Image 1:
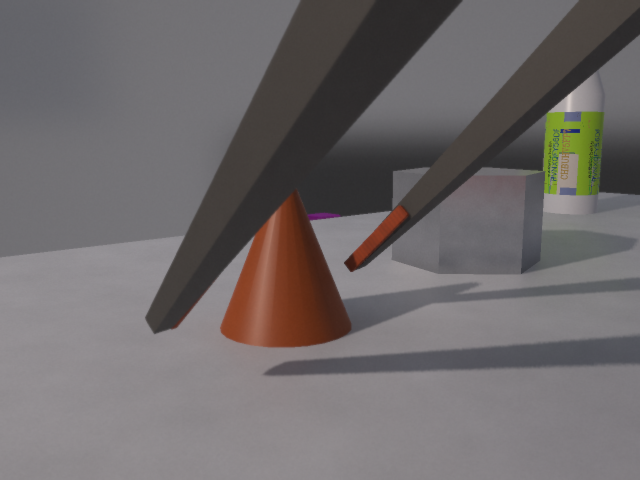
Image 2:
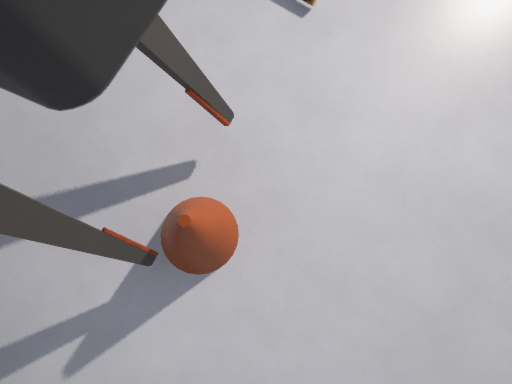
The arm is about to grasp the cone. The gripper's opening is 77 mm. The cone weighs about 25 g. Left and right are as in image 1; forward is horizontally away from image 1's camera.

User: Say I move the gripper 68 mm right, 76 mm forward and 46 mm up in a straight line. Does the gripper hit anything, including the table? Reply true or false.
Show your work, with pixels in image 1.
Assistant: Path of the gripper's tip: (273, 290) to (456, 132)
Height above the table: 18 mm to 64 mm
Nothing is in the way.
Answer: false
